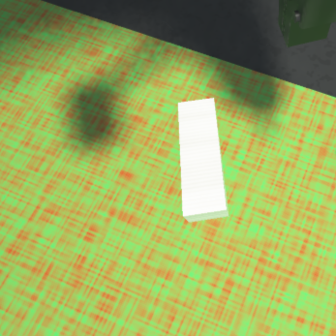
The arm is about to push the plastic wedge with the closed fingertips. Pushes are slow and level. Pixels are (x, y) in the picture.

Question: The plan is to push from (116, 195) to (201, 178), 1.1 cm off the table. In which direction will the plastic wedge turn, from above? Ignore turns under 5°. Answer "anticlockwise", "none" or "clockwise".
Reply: anticlockwise
